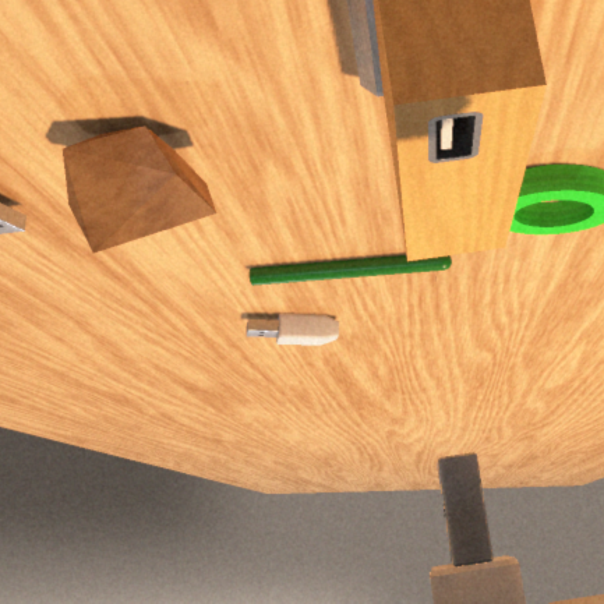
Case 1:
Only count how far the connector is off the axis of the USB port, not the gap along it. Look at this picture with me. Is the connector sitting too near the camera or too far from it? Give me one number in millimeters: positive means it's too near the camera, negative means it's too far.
-1 mm
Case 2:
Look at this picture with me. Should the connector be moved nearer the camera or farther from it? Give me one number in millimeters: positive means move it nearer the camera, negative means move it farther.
+1 mm
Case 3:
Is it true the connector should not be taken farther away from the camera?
Yes
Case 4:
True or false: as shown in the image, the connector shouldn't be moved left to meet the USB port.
True
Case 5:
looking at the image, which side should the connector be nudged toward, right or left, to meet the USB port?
right
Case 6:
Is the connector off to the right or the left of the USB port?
It's off to the left.
